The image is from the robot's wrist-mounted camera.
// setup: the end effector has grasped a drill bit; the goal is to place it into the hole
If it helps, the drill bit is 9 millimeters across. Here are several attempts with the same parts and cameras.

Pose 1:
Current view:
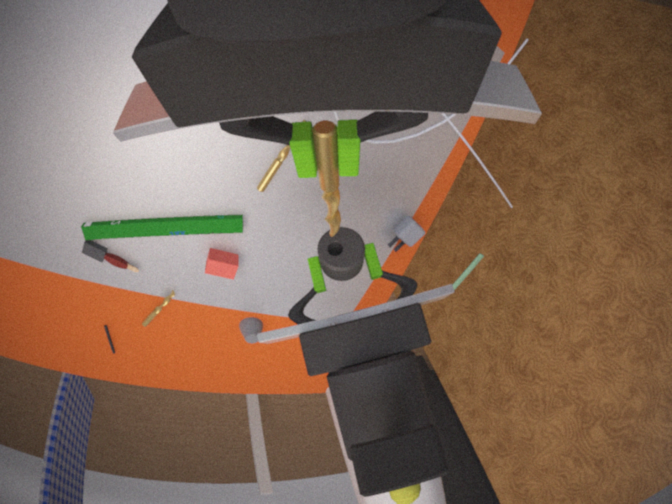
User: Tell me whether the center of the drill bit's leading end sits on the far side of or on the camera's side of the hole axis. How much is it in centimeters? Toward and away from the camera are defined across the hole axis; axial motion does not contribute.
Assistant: camera's side, 0.05 cm
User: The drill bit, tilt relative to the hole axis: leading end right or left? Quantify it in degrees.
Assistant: 0 deg
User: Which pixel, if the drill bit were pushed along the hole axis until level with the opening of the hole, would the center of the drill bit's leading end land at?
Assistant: x=335, y=249

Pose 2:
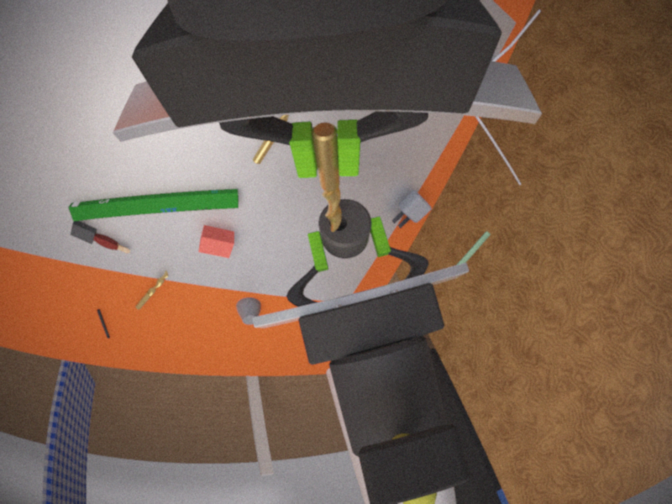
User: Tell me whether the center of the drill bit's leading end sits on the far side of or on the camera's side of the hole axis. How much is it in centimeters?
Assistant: camera's side, 0.31 cm
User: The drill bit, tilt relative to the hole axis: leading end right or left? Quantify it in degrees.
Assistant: 0 deg
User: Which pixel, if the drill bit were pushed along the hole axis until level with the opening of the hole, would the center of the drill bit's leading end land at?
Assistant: x=334, y=227

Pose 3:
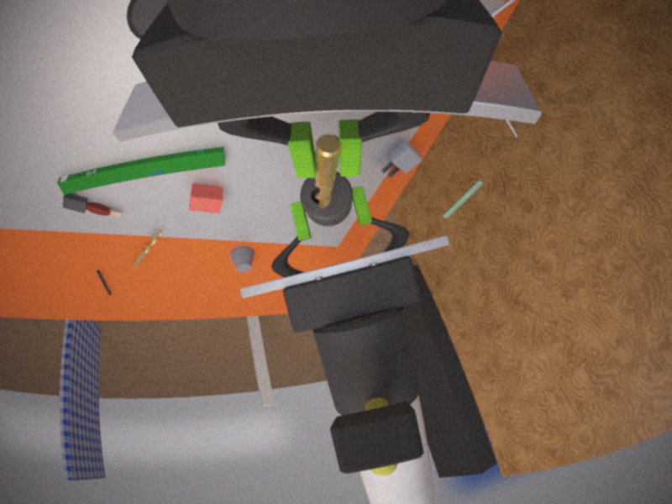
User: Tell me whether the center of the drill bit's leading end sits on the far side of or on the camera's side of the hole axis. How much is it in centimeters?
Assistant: camera's side, 0.46 cm
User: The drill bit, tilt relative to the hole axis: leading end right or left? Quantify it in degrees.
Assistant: left, 5 deg
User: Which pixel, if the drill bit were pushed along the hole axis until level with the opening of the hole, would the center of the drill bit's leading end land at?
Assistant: x=322, y=201

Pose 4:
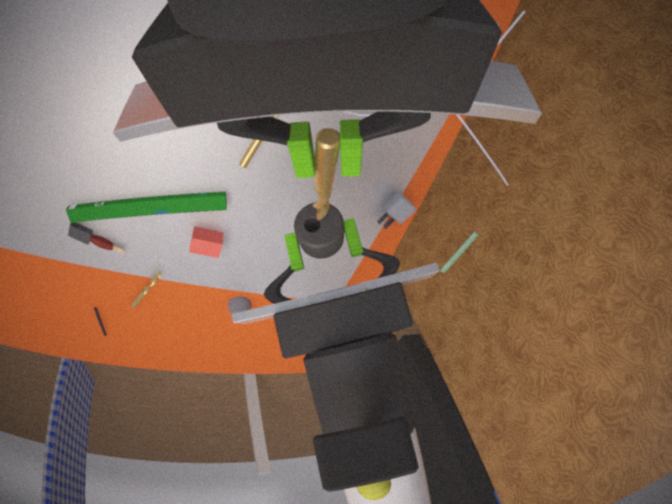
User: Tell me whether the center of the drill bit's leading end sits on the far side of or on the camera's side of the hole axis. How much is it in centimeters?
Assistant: 0.00 cm
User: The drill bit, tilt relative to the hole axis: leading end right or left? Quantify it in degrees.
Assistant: left, 5 deg
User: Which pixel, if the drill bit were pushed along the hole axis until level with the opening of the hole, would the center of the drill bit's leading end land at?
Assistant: x=321, y=222

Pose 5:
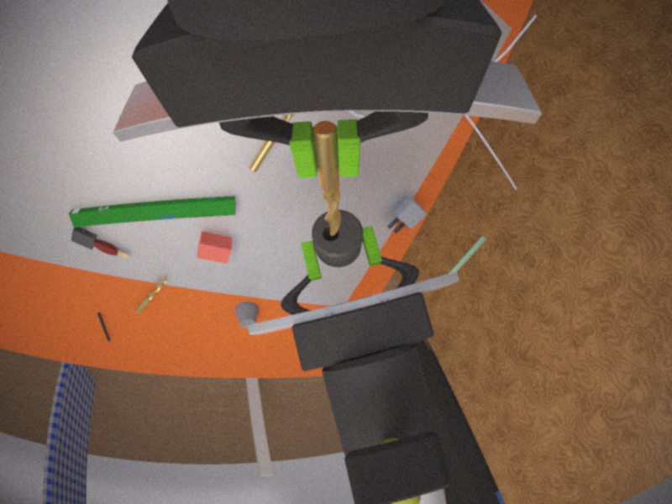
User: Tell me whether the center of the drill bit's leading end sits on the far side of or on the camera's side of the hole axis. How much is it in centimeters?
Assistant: camera's side, 0.19 cm
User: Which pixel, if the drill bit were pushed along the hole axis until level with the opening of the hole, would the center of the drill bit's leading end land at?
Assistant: x=334, y=235

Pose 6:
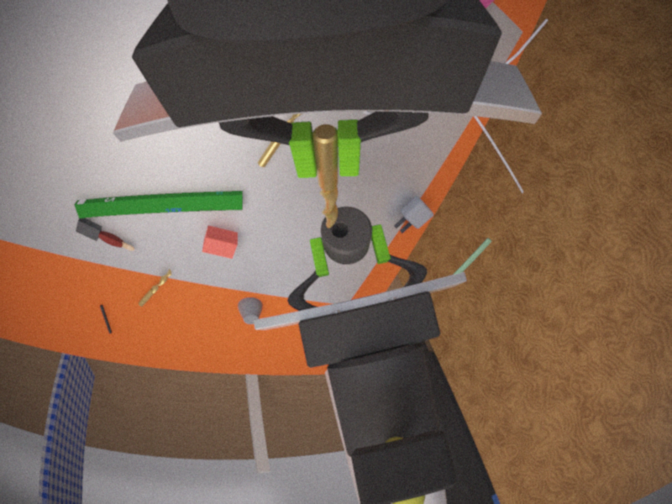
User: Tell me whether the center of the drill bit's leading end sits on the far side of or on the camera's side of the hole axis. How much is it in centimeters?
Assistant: far side, 0.21 cm
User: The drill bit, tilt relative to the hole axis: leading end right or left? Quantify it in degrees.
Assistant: left, 1 deg
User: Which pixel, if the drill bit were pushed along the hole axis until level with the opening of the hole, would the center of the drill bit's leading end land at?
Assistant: x=330, y=227

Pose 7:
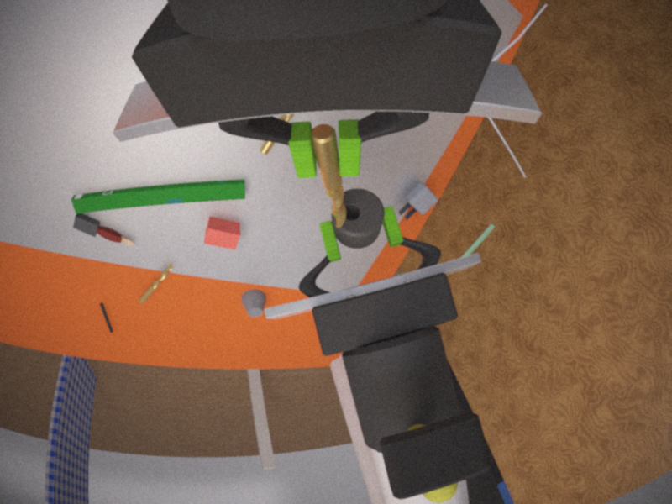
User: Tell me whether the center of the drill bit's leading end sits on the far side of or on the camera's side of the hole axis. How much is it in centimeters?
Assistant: camera's side, 0.60 cm
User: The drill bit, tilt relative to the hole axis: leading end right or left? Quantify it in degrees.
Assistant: right, 3 deg
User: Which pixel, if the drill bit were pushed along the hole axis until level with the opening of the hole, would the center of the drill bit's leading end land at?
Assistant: x=339, y=221

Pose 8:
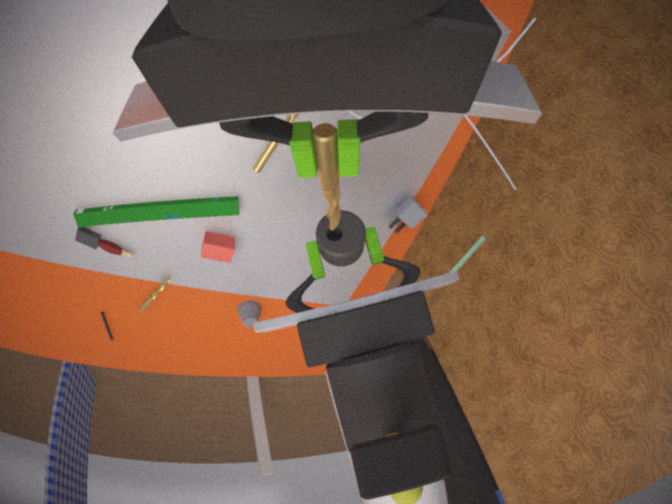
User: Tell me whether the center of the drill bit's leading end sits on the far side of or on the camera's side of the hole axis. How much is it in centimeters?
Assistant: 0.00 cm
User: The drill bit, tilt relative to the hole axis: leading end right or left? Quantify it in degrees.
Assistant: 0 deg
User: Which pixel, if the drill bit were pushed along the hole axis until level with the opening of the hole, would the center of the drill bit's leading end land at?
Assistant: x=334, y=233
